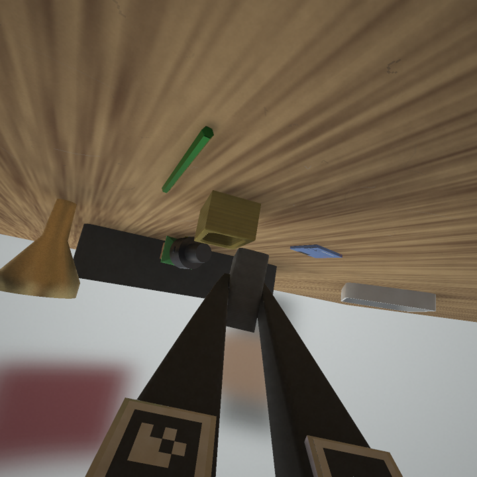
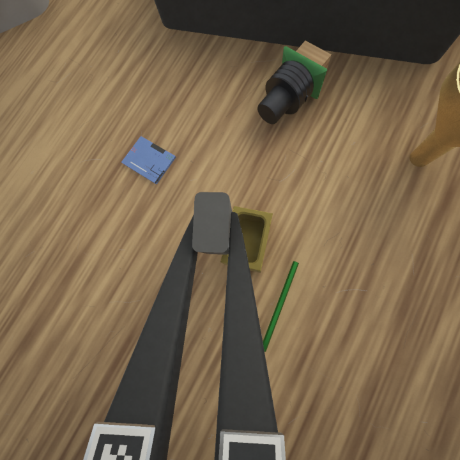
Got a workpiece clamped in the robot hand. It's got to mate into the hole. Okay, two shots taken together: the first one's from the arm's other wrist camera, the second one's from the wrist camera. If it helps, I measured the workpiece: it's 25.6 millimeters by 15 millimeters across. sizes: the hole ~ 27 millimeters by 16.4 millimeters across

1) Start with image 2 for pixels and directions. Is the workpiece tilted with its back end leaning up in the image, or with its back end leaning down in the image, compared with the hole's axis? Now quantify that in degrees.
down, 6 degrees

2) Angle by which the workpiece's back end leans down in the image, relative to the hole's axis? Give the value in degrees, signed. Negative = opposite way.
6
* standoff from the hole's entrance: 5 mm
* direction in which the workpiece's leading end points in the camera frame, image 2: [0.04, 0.12, 0.99]
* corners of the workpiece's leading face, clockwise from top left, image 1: (239, 246), (270, 254), (258, 265), (232, 258)
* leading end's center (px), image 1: (250, 256)
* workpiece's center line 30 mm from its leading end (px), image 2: (212, 223)
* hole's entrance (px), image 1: (221, 241)
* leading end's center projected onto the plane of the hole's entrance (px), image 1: (251, 247)
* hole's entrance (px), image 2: (246, 237)

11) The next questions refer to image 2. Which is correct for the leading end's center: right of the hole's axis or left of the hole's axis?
left

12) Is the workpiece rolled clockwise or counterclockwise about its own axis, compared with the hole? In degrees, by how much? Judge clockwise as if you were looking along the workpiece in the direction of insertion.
counterclockwise, 11 degrees

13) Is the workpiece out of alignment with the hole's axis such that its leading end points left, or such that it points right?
left
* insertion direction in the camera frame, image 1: [0.17, -0.96, 0.21]
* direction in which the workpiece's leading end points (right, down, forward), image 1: [0.22, -0.93, 0.31]

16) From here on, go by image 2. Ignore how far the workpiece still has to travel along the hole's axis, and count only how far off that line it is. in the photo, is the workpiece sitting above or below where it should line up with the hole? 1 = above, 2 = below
1
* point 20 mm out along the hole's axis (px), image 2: (245, 229)
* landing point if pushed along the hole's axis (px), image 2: (219, 233)

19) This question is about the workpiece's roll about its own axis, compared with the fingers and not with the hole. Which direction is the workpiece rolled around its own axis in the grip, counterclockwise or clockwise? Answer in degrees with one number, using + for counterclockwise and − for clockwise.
0
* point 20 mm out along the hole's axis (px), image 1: (213, 281)
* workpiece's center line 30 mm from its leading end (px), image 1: (236, 317)
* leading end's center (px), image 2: (218, 231)

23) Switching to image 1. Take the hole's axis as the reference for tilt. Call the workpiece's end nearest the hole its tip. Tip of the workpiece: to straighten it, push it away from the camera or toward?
Toward

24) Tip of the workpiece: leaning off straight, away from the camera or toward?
Away

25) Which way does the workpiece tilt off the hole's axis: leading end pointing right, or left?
right

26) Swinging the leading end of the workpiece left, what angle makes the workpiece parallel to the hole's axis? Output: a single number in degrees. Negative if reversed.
3
